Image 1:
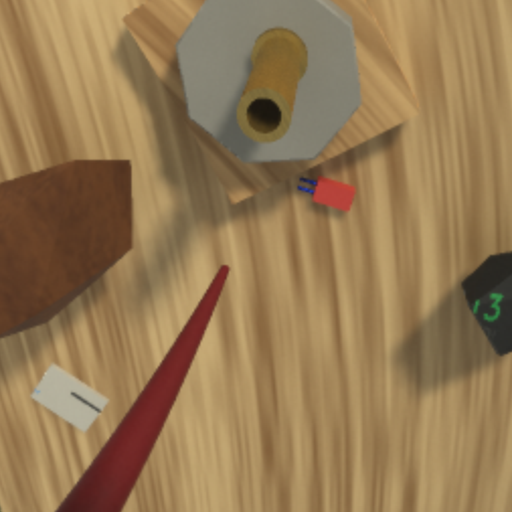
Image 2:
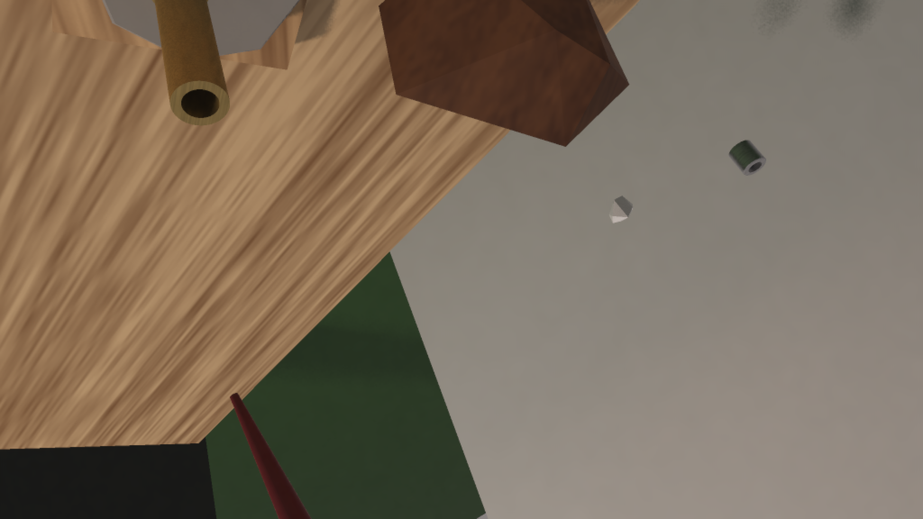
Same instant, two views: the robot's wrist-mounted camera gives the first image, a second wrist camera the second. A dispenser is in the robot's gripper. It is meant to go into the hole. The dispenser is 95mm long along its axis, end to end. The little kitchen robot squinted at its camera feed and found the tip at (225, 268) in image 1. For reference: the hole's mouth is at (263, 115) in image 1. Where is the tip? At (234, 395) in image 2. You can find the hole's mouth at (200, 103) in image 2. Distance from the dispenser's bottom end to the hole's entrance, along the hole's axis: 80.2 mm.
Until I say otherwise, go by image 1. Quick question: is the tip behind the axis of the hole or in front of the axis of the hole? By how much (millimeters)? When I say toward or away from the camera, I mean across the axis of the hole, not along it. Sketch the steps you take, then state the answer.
Image 1: tip at (225, 268), hole at (263, 115)
Image 2: tip at (234, 395), hole at (200, 103)
Let g be the gap along the axis, d the offset away from image 1's camera, and s the offset to the right in image 1
s ≈ 1.7 mm
In image 1 it looks 23.3 mm out along the axis: 0.33 g + 0.94 d - 0.01 s = 23.3
In image 2 it looks 50.4 mm out along the axis: 0.63 g - 0.38 d - 0.68 s = 50.4
Solving: g = 79.9 mm, d = -3.2 mm
Answer: 3.2 mm in front

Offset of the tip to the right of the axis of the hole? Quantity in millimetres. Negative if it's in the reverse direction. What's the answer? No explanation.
+1.7

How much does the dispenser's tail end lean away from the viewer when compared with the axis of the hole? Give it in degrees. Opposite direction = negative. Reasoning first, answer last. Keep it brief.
If it were straight, the dispenser would be seen about 30° from end-on
It's seen about 43° from end-on
Its tail end leans 43 - 30 = 13° away from the viewer, so its tip points toward the viewer
Answer: +13

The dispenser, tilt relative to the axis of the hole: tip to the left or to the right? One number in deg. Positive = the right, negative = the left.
+5
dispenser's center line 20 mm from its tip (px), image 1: (178, 360)
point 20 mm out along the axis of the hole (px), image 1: (255, 144)
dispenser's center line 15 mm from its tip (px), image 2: (269, 466)
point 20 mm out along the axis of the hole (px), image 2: (211, 159)
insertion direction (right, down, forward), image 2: [-0.35, -0.78, 0.52]
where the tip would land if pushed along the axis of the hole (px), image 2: (185, 105)
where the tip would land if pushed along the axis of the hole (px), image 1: (273, 105)
